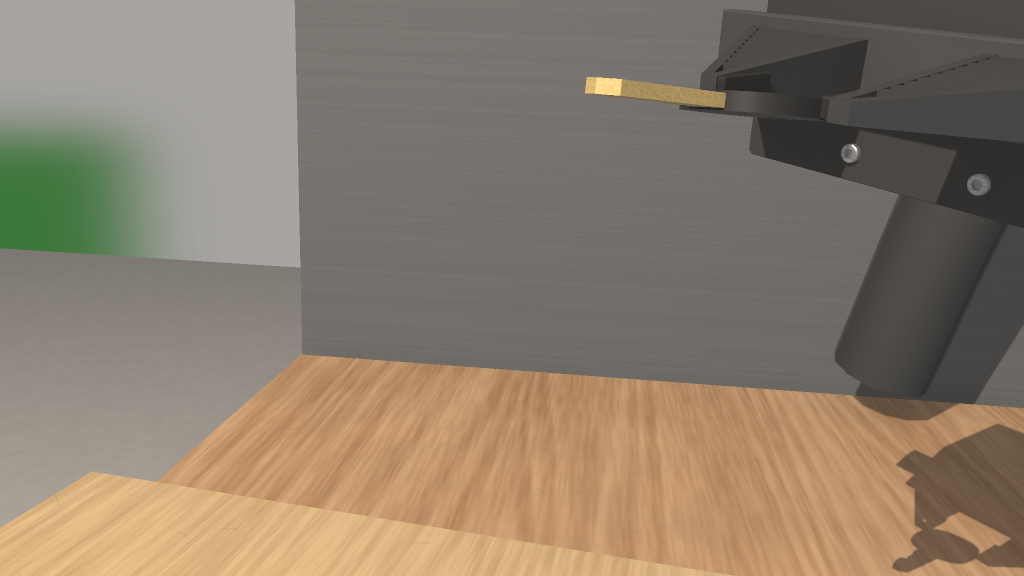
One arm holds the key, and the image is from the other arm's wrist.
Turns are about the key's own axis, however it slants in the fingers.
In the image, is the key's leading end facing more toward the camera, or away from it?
toward
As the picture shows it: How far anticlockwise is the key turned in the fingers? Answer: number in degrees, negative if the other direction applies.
8
